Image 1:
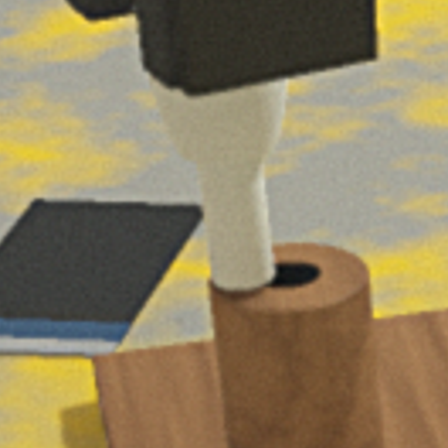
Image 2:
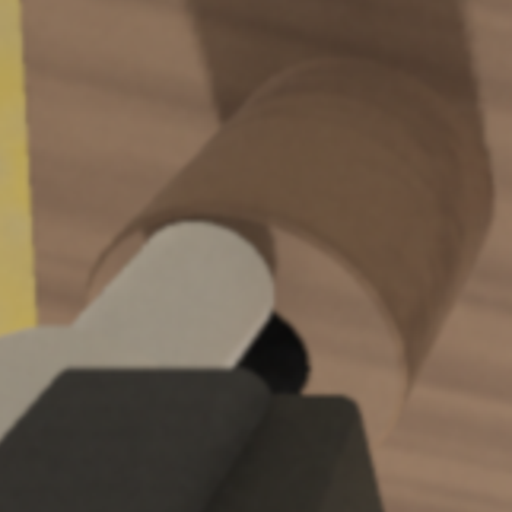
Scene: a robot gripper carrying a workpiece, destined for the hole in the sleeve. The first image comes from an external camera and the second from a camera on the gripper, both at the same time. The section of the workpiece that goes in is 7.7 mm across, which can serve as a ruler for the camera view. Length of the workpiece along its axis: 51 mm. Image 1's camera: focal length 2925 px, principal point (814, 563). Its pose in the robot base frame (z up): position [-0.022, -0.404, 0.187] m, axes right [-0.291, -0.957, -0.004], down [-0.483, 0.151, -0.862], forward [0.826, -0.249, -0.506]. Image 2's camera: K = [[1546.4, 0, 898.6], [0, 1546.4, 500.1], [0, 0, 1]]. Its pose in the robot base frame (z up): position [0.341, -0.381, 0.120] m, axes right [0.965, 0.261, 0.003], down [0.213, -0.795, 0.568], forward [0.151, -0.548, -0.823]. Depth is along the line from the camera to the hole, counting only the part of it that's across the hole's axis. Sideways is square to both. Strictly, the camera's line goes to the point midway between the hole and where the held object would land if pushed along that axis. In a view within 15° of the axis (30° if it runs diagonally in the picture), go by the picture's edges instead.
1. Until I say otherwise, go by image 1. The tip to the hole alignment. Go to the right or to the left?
Right
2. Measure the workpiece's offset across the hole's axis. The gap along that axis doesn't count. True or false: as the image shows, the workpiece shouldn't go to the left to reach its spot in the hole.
True
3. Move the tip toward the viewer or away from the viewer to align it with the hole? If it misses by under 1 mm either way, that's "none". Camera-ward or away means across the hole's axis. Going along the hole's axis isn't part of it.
Away
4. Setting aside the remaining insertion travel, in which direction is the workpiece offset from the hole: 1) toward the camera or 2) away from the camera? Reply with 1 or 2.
1
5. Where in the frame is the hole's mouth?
(288, 274)
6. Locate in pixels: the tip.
(243, 277)
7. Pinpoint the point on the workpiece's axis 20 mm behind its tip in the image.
(224, 123)
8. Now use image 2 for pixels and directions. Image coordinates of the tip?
(210, 278)
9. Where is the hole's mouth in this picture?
(244, 355)
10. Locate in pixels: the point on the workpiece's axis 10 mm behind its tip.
(144, 360)
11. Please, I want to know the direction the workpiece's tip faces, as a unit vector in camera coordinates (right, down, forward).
[-0.01, -0.56, 0.83]
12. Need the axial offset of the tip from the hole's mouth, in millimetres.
1.3 mm
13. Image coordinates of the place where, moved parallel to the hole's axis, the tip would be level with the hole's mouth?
(218, 269)
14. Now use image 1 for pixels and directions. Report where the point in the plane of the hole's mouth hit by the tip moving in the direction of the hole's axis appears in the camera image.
(244, 286)
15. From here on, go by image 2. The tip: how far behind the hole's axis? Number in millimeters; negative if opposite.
-4.3
